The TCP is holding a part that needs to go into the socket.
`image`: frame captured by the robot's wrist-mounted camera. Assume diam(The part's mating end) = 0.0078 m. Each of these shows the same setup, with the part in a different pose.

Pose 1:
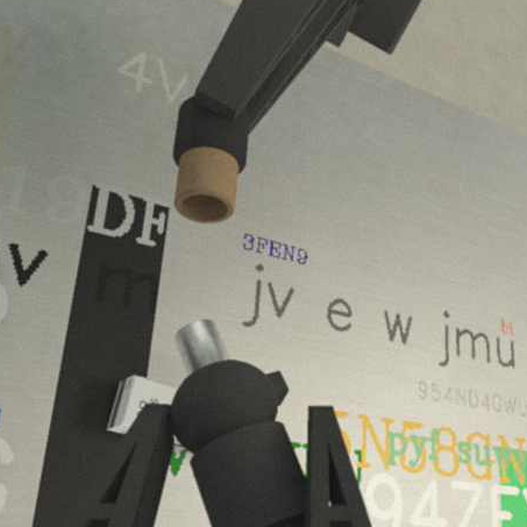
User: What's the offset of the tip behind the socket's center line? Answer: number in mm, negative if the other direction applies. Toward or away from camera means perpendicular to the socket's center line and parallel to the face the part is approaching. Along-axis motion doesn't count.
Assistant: 2

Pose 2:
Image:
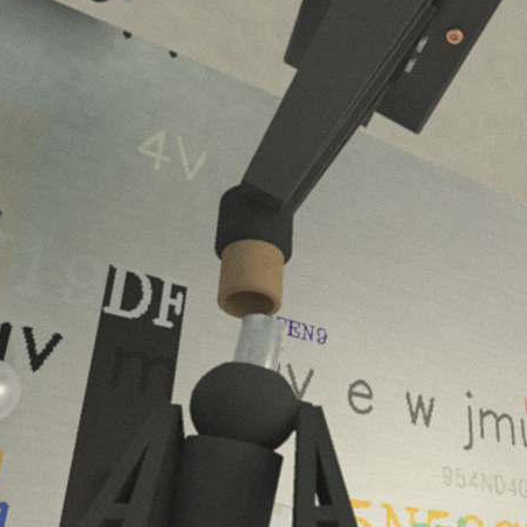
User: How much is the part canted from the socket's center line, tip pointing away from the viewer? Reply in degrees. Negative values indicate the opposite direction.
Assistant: -13
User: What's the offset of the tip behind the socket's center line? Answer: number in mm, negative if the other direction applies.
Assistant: 0

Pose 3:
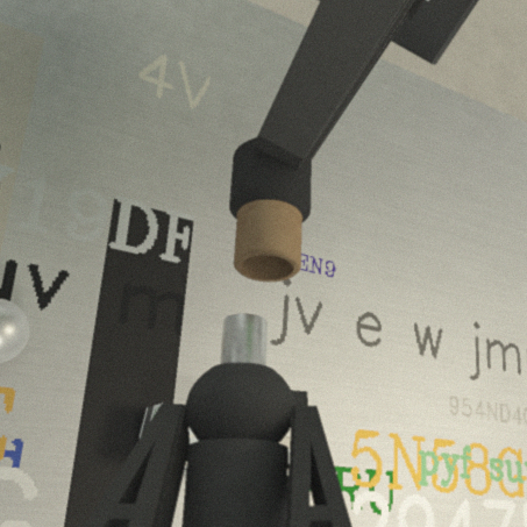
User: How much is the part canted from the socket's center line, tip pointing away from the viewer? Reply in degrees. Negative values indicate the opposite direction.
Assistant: -4
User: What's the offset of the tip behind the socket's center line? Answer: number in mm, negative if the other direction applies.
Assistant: 8

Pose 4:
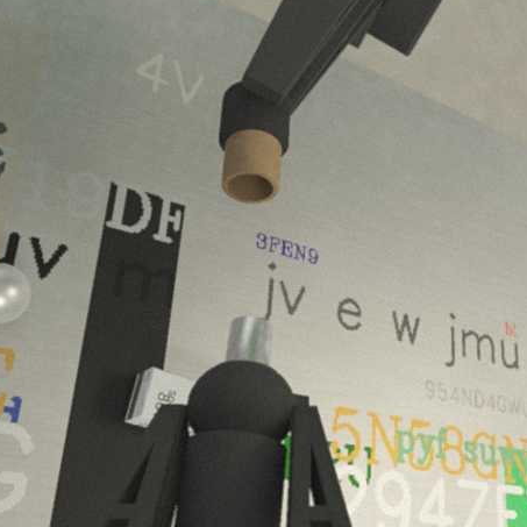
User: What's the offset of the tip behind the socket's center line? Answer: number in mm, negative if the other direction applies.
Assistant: 1

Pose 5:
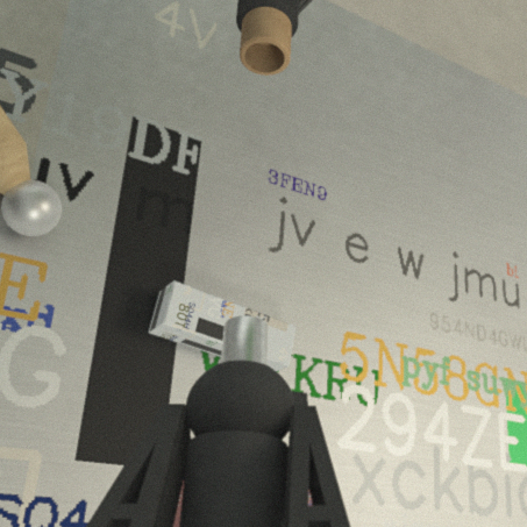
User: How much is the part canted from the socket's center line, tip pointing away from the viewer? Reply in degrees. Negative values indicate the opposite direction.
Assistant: 0
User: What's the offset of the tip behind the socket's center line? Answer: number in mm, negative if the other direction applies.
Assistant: 0

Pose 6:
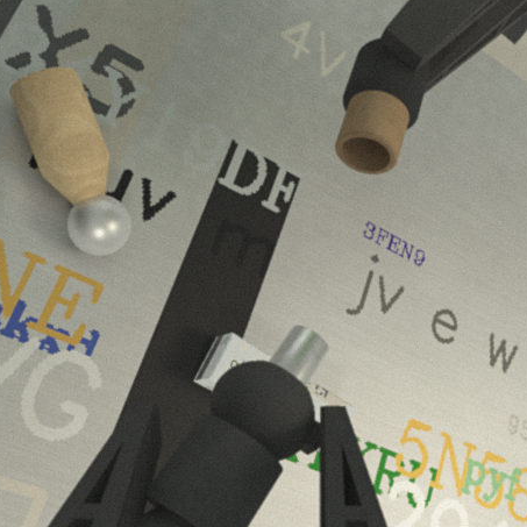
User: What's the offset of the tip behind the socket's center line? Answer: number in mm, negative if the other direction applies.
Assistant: 16

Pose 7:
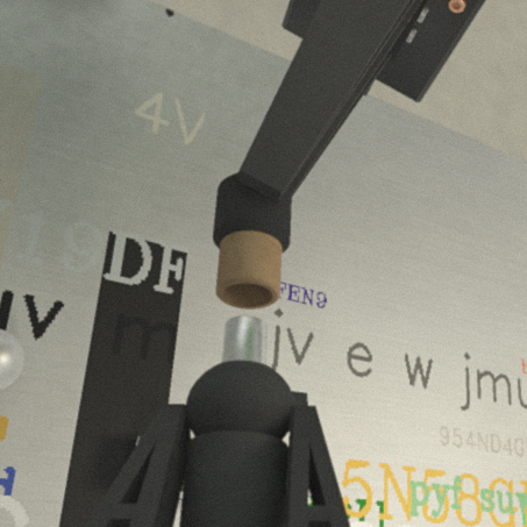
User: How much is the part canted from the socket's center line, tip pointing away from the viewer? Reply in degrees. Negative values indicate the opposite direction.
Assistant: 0
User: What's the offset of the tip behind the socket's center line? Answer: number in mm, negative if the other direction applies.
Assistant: 2

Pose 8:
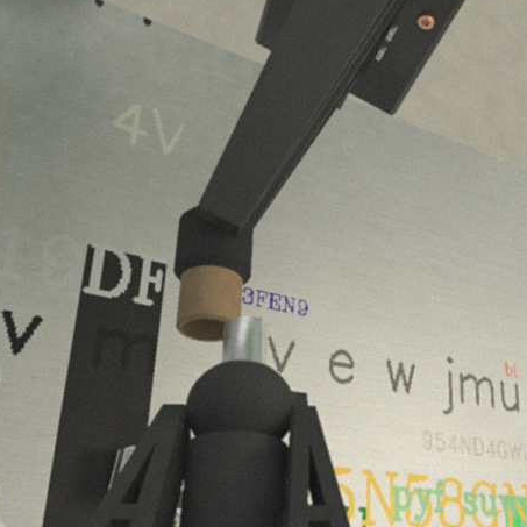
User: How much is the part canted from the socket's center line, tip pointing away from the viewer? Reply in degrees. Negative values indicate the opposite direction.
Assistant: 1
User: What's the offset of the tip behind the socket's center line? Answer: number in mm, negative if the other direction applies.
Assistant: -3
